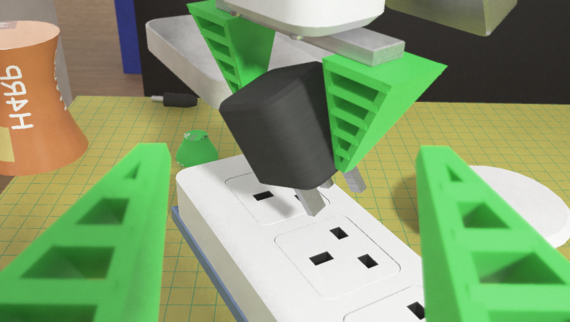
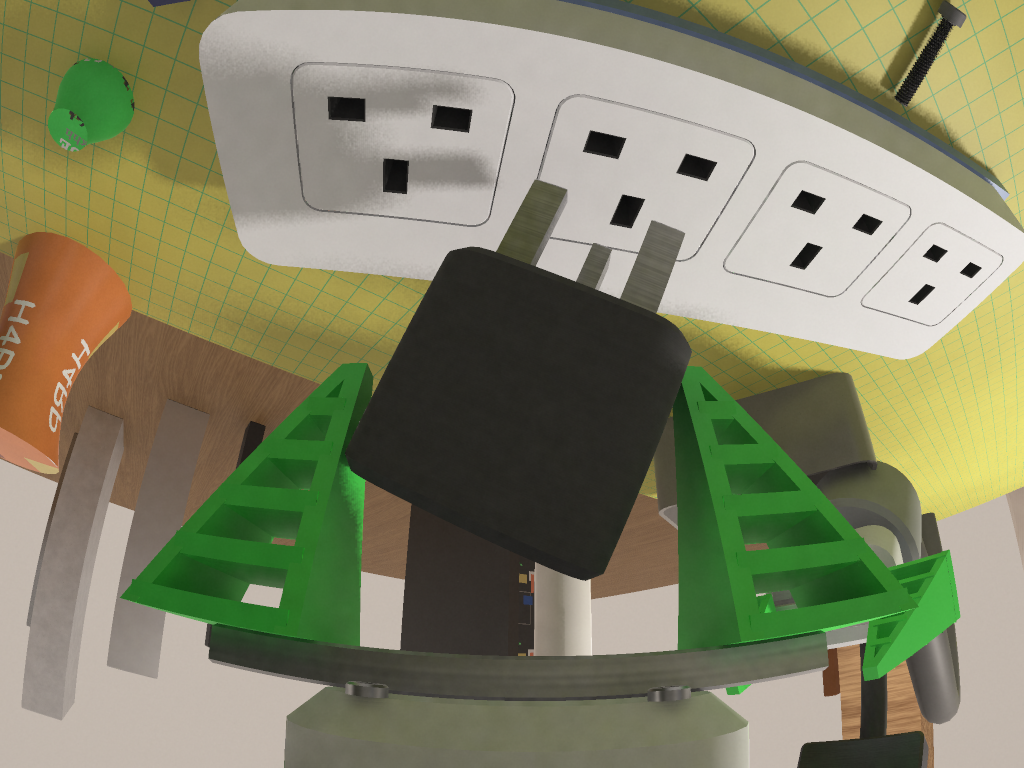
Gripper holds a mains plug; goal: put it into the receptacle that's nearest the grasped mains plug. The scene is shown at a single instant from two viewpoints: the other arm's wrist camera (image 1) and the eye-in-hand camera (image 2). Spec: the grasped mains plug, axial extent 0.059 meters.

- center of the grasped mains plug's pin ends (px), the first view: (328, 201)
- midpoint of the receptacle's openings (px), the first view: (335, 253)
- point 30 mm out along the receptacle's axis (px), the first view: (341, 197)
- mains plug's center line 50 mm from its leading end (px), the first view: (277, 103)
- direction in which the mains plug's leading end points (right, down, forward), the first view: [0.45, 0.82, 0.35]
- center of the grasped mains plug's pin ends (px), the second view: (604, 235)
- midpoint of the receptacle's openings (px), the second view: (637, 188)
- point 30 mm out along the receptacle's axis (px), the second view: (659, 285)
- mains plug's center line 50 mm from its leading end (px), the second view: (496, 476)
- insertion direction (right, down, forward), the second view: [0.02, -0.85, 0.52]
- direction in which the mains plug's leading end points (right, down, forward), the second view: [0.41, -0.89, 0.21]
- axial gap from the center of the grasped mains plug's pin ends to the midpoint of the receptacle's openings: 20.9 mm
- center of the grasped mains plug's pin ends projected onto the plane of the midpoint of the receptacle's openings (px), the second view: (595, 172)
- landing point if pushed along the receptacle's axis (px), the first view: (325, 238)
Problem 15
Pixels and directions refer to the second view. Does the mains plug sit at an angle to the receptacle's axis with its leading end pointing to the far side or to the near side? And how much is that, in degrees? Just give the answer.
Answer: near side, 10°
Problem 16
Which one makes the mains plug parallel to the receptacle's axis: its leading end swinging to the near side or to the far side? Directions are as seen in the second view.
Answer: far side
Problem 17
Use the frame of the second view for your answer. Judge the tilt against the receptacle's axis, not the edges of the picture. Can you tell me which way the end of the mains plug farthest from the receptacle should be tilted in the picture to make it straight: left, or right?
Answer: Right
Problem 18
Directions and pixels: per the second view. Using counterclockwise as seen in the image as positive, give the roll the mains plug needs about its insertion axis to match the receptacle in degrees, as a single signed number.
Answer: -11
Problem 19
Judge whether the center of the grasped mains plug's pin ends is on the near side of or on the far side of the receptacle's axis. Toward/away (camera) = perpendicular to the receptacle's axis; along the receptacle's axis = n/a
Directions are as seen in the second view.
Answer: near side
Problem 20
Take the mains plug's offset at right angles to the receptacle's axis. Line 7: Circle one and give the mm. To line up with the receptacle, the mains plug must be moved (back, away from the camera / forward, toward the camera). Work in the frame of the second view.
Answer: Back, away from the camera, 6.6 mm
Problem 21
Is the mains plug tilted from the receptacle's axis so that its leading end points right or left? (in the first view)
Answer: right
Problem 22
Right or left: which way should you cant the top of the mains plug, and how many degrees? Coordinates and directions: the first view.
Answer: Right, 29 degrees
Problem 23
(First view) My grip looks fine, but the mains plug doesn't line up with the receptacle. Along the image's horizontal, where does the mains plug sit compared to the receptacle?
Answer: To the left of it.
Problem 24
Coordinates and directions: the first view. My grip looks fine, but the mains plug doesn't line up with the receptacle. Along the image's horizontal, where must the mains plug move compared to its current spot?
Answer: To the right of it.
